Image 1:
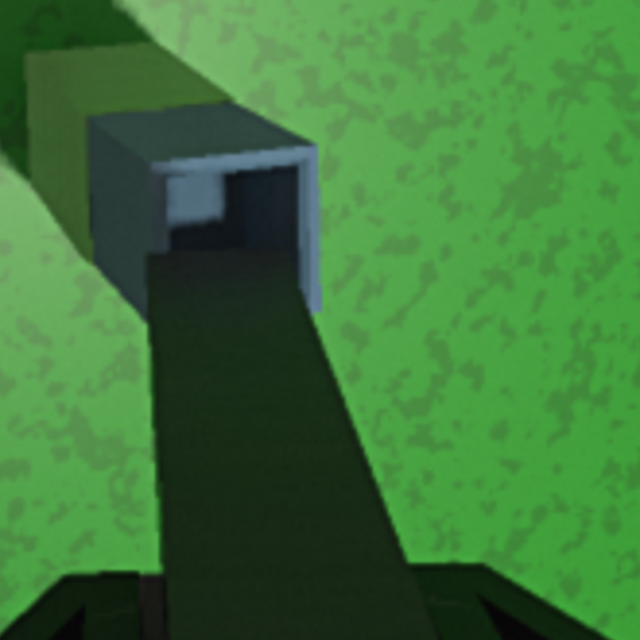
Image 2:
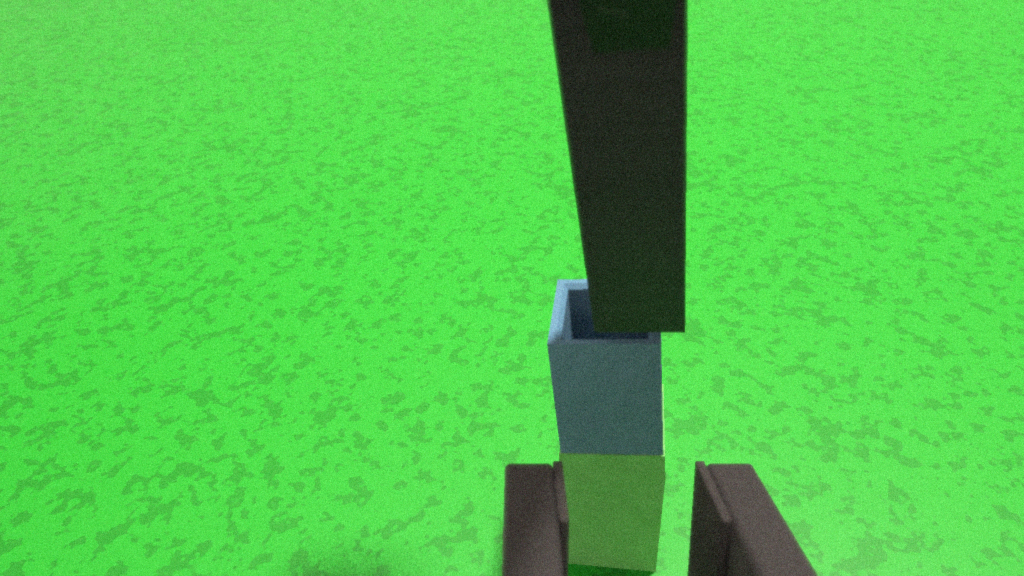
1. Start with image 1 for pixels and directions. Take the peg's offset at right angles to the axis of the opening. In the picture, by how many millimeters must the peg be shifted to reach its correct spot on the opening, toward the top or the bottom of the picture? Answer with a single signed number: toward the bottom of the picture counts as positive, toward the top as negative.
-6.4 mm
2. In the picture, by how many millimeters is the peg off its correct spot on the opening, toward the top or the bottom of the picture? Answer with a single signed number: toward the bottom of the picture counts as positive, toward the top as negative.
+6.4 mm
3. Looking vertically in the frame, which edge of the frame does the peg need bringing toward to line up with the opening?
The top edge
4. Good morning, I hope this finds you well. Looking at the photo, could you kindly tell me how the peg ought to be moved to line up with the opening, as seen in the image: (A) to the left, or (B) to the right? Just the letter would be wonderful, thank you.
B
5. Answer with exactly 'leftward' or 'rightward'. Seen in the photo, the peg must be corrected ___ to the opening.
rightward
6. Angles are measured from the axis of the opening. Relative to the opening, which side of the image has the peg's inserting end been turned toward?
Right
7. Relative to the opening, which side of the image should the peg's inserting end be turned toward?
Left
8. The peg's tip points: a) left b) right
b
